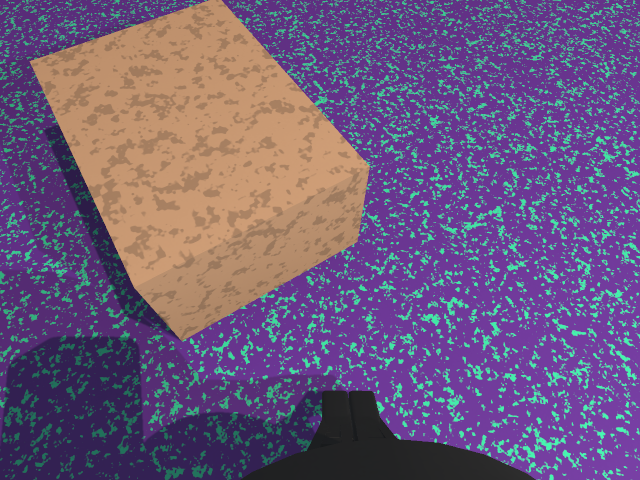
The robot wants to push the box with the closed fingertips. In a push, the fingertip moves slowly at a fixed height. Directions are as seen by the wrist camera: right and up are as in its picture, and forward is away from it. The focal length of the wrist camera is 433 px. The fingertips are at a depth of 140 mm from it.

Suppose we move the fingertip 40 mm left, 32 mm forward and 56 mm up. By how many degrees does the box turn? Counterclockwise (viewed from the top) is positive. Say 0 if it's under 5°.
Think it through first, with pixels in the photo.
The push goes from (347, 403) to (241, 232).
In the photo, it goes mostly up.
The center of mass is at (201, 156). Projected to the push's height, it's at (209, 180).
The push's line passes through the center of mass.
Pushing up, through the center of mass, slides it with almost no turn.
Answer: 0

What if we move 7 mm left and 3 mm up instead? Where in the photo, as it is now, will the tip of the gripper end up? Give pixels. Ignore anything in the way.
(325, 393)

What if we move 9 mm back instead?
(349, 414)

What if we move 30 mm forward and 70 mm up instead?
(342, 197)

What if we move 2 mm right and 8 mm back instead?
(357, 413)
